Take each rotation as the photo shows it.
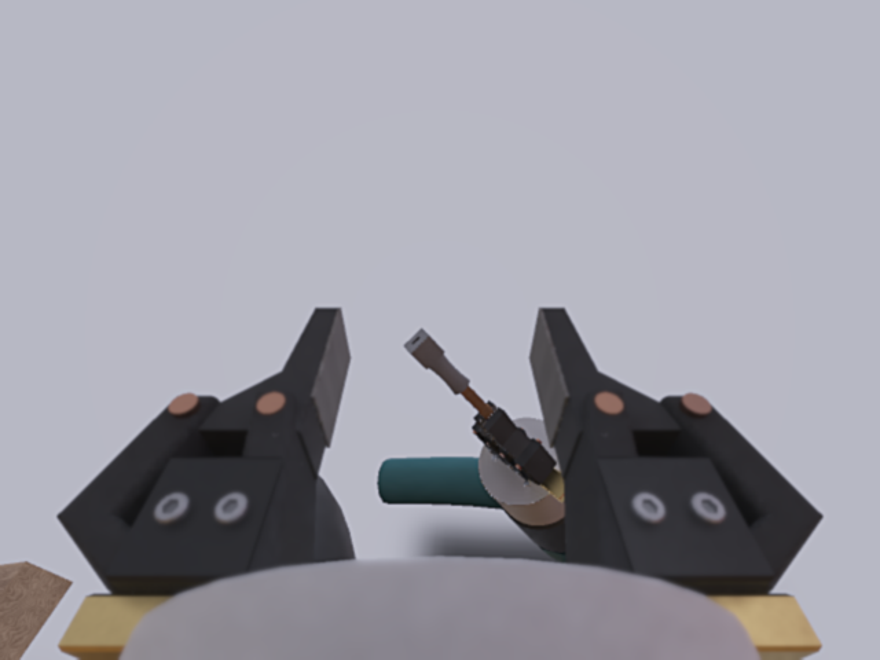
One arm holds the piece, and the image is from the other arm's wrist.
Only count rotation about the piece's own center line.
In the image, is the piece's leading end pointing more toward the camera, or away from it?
toward
